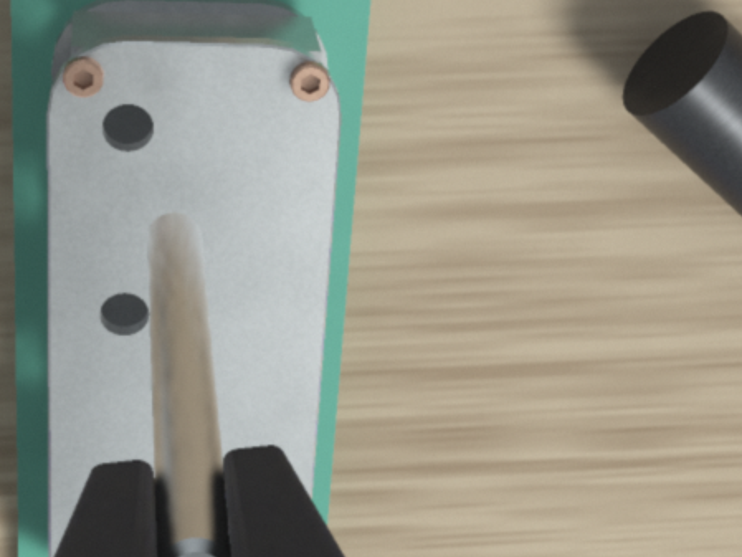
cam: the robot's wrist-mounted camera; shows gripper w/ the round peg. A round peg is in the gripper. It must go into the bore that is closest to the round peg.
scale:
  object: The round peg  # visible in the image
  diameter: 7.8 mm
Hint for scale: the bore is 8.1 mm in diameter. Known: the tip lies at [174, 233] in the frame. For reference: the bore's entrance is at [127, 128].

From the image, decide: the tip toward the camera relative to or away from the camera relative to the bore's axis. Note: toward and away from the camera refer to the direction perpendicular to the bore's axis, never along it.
away
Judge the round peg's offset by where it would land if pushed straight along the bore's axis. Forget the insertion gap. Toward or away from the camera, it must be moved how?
Toward the camera
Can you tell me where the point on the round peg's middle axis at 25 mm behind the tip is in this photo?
[179, 322]
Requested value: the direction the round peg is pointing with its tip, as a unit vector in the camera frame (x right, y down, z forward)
[-0.08, -0.44, 0.90]
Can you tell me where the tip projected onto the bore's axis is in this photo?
[128, 204]
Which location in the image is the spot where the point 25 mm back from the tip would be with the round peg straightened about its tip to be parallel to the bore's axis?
[179, 322]
